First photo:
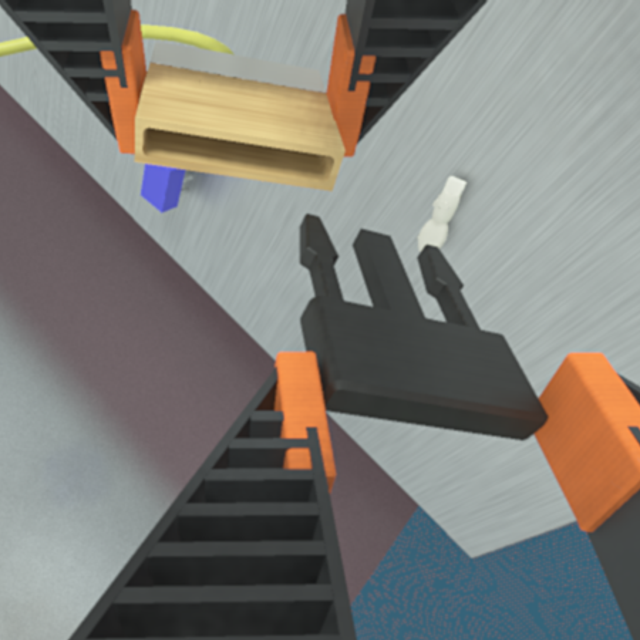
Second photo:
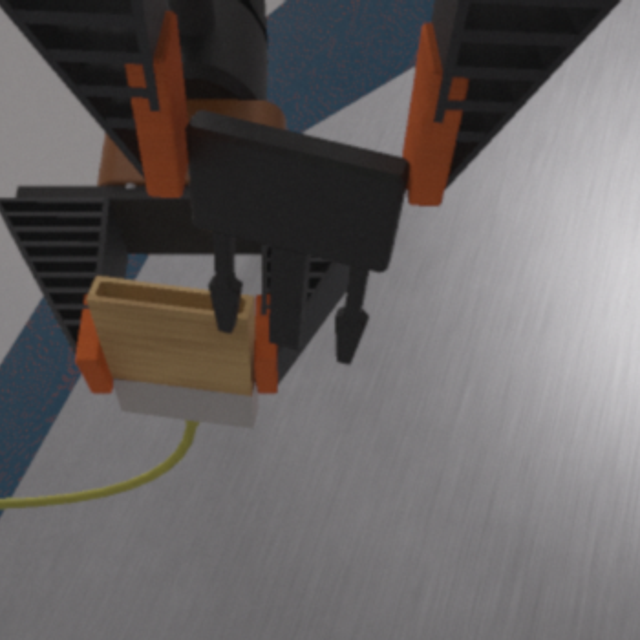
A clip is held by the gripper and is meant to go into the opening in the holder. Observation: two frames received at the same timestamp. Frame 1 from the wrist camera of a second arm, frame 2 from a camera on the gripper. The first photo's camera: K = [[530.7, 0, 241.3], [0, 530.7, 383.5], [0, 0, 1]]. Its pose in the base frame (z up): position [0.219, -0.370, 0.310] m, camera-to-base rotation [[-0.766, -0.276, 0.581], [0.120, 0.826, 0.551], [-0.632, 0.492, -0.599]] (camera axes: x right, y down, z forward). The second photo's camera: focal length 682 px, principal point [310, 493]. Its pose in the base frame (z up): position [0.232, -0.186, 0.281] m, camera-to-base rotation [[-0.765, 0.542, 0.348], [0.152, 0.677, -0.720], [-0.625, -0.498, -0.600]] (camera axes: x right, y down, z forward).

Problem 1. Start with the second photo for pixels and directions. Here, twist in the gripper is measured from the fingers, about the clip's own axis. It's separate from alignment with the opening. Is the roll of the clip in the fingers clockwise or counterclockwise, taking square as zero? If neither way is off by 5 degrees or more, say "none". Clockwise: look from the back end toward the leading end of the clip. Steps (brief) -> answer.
Across its leading end, its midline runs from [219, 324] to [352, 359]
Square in the fingers, that would run from [216, 337] to [354, 345]
So it's rolled about 16° clockwise
Answer: clockwise
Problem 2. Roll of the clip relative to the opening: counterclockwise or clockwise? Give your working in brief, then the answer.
Across its leading end, its midline runs from [219, 324] to [352, 359]
Matched to the opening, that would run from [217, 331] to [354, 352]
So it's rolled about 8° clockwise
Answer: clockwise
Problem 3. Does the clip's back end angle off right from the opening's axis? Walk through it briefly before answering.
Leading end at [285, 341]
30 mm back along its center line: [292, 235]
If it were straight, that would be at [286, 233]
The difference has a component of 5.7 px right
At about 4.98 px/mm, that's 5.7 / 4.98 = 1.1 mm
Its back end leans asin(1.1 / 30) = 2° that way, so its leading end points left
Answer: yes
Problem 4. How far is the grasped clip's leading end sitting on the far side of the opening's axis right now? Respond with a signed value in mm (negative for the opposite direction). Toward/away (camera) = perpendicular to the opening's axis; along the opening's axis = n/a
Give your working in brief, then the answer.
The second photo: leading end at [285, 341], opening at [170, 297]
The first photo: leading end at [370, 238], opening at [239, 156]
Let g be the gap along the axis, d the offset away from the second photo's camera, and s the offset to the right in the second photo
s ≈ 26.9 mm
In the second photo it looks -13.4 mm out along the axis: 0.75 g + 0.66 d - 0.07 s = -13.4
In the first photo it looks 18.0 mm out along the axis: 0.43 g - 0.9 d - 0.06 s = 18.0
Solving: g = 2.7 mm, d = -20.5 mm
Answer: -20.5
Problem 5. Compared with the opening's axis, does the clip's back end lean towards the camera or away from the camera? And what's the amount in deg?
1 degree towards
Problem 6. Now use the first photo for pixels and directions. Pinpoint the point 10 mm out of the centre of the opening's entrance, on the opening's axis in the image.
[240, 181]
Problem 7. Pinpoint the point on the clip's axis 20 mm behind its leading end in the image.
[393, 297]
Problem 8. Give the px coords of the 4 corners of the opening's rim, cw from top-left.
[143, 126], [335, 157], [327, 183], [142, 155]
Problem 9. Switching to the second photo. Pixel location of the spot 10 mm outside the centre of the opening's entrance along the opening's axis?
[164, 265]
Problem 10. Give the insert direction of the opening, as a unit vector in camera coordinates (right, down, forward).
[-0.04, 0.53, 0.85]
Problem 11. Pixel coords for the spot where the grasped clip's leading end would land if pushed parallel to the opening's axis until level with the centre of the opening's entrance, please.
[285, 349]
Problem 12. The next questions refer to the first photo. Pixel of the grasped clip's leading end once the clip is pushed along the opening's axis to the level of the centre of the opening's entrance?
[368, 232]
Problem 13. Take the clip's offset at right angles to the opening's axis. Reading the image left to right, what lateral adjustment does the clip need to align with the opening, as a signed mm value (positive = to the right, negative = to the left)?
-23.0 mm
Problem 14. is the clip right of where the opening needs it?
yes
